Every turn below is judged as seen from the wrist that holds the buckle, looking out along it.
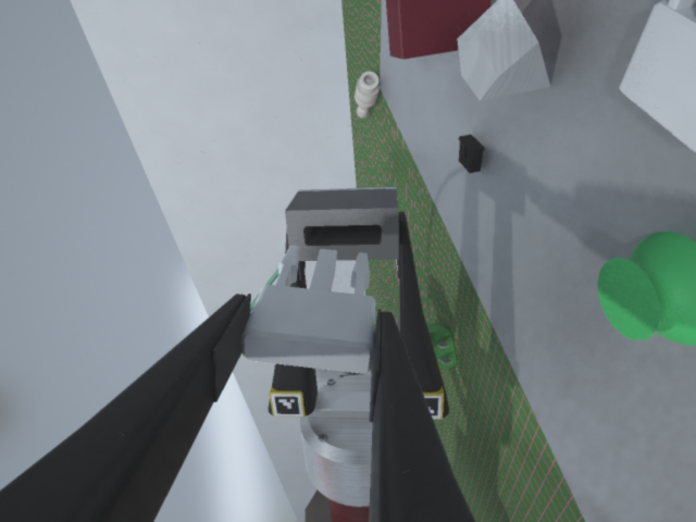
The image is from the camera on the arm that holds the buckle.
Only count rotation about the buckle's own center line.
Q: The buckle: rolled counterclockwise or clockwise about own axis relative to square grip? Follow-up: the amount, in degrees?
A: 0°
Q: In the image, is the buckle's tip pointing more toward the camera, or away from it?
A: away
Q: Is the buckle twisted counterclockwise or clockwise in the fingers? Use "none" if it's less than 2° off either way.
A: none
